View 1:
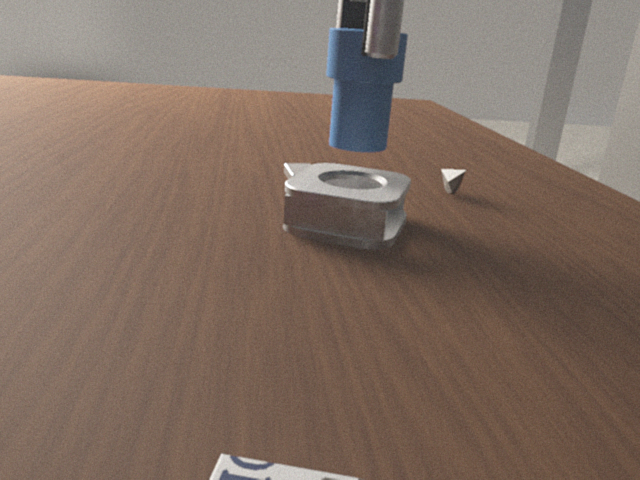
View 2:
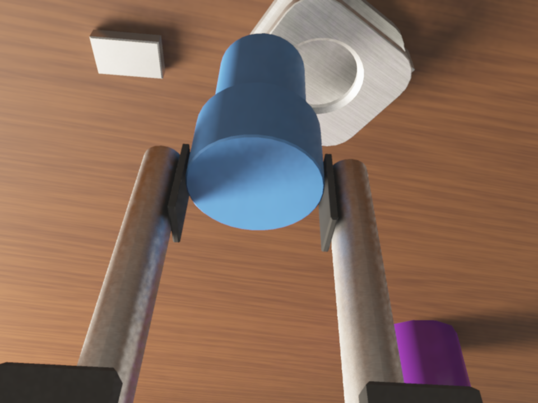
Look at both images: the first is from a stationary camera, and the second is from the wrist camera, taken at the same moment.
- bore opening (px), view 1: (352, 179)
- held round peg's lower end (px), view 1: (357, 145)
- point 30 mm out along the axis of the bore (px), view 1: (358, 120)
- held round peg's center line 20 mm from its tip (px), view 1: (361, 108)
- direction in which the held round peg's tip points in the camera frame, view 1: [-0.07, 0.93, 0.37]
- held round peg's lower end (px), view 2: (262, 72)
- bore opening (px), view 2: (319, 78)
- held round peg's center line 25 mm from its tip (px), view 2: (259, 114)
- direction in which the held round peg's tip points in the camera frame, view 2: [0.03, -0.76, 0.65]
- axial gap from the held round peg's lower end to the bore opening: 12 mm
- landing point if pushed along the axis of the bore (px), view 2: (263, 55)
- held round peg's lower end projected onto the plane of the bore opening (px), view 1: (355, 167)

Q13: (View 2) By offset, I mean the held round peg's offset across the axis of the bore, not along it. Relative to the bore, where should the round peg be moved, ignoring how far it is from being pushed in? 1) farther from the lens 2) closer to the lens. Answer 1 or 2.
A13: 1

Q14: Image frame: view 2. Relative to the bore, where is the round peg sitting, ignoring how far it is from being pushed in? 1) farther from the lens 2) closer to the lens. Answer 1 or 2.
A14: 2
